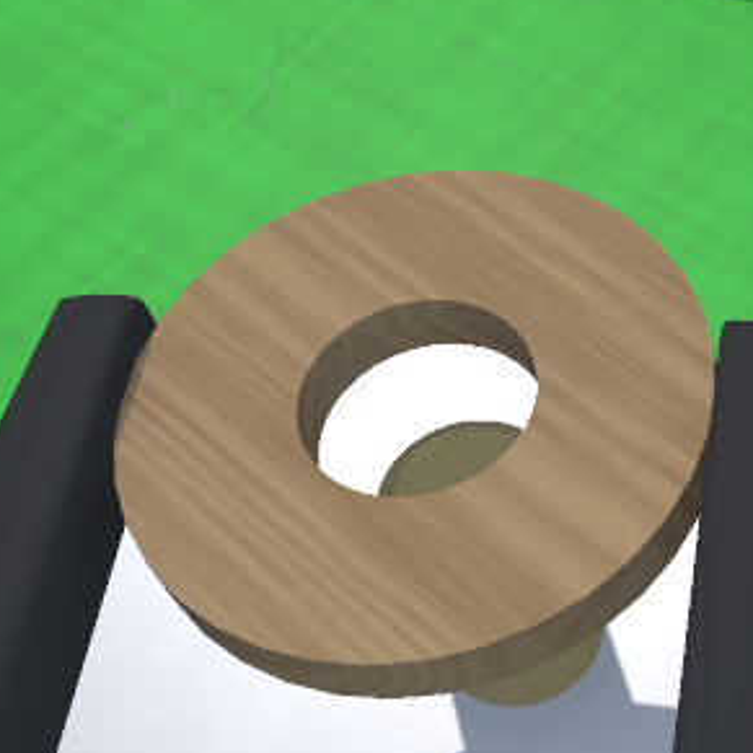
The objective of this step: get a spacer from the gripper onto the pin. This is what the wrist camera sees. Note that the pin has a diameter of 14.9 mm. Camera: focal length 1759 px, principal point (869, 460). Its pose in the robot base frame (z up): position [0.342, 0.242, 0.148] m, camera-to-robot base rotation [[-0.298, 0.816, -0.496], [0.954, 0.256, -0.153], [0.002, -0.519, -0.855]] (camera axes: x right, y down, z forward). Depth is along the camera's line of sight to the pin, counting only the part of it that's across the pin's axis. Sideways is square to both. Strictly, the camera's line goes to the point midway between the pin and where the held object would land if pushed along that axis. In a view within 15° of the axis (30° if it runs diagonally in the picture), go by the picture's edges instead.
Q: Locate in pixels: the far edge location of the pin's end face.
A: (444, 432)

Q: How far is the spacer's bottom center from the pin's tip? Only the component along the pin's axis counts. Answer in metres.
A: 0.0073 m

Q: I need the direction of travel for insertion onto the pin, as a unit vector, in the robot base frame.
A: [0.00, 0.00, -1.00]

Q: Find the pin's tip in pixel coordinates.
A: (465, 486)

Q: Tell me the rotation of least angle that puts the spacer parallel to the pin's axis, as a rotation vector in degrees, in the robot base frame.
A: [-2, 1, 0]

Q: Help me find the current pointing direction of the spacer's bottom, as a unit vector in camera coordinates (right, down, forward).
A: [0.03, 0.54, 0.84]

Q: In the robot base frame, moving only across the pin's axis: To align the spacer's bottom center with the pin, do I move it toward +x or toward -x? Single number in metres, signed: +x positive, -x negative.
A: -0.0003

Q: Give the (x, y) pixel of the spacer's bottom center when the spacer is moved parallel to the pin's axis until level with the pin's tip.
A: (454, 487)

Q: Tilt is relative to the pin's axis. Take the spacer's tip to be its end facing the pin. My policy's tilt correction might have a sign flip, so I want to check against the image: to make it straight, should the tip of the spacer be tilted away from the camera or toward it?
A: The tip should be tilted away from the camera.

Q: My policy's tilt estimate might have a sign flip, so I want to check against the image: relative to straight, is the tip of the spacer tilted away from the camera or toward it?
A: The tip is tilted toward the camera.

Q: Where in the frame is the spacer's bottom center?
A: (435, 437)

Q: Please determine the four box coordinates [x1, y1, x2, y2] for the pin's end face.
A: [395, 427, 535, 548]

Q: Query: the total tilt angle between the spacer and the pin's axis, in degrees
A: 2 degrees
